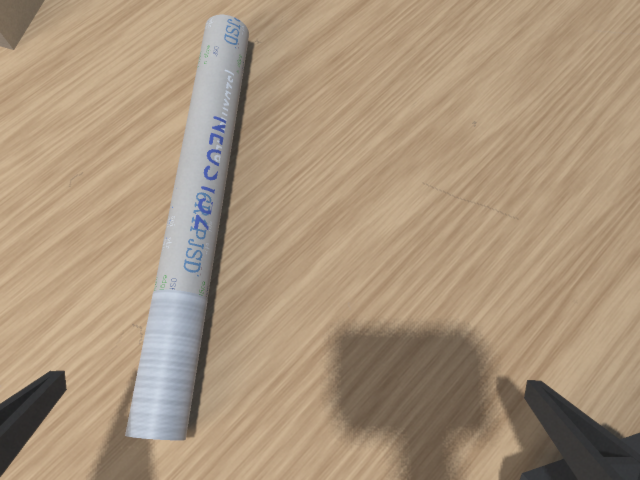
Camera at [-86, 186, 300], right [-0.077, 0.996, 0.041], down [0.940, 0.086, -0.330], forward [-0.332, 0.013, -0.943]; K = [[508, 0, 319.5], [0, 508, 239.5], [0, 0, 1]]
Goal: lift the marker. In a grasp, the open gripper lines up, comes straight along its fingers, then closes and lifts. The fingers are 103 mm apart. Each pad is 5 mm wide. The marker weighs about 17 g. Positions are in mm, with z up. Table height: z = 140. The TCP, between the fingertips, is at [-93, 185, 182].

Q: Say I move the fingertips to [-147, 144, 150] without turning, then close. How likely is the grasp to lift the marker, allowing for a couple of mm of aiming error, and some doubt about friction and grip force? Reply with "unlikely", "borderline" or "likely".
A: borderline
